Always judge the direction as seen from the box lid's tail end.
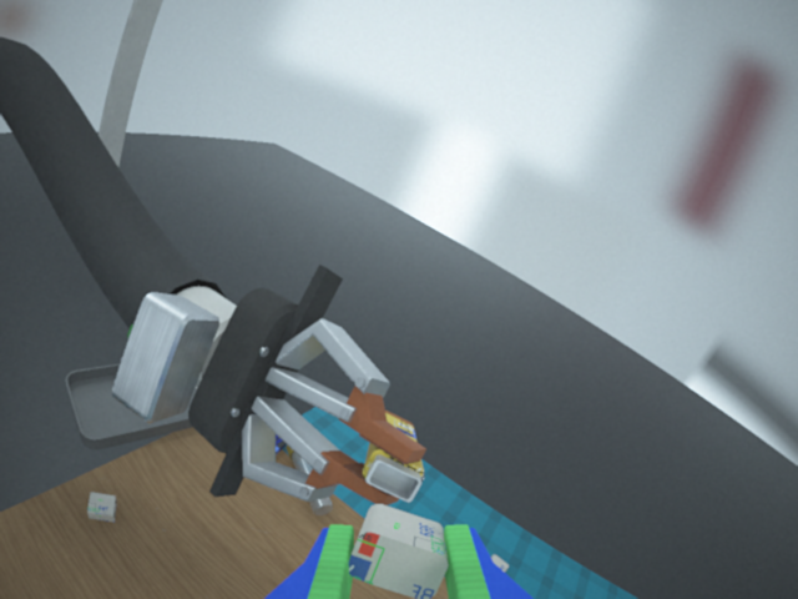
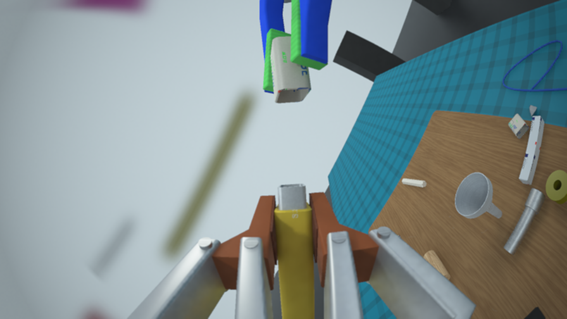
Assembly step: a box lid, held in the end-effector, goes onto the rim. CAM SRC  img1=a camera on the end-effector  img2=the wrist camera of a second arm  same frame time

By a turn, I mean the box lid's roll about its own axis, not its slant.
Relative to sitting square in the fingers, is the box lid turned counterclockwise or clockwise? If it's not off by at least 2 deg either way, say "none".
Clockwise
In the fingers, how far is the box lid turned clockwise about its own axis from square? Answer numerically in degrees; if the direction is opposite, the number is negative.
+20
